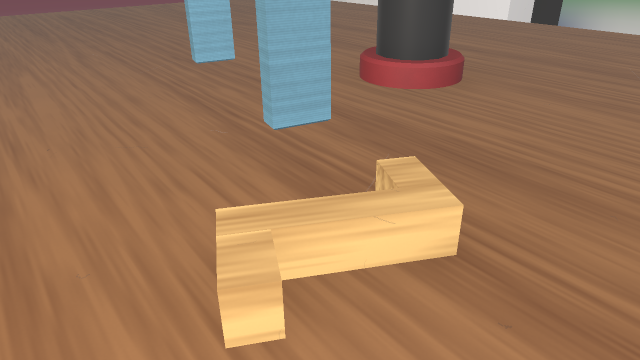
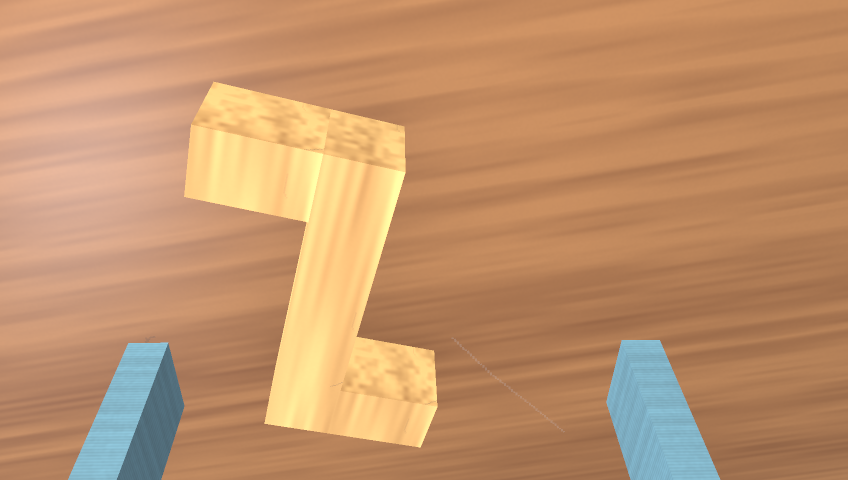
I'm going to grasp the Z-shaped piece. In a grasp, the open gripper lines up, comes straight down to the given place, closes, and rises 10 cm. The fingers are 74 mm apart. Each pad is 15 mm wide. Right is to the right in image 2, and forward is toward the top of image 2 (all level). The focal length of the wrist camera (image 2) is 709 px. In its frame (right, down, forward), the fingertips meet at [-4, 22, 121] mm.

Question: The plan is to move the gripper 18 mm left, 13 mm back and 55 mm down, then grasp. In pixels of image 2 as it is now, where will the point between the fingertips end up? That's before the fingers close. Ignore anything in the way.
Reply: [326, 245]

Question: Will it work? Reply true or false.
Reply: true

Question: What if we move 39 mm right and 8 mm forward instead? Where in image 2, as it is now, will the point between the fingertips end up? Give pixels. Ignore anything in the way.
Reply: [633, 332]

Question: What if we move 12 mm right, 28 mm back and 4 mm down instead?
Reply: [461, 454]

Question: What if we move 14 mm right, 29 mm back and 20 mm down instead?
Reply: [463, 393]

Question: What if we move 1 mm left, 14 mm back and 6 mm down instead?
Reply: [393, 401]
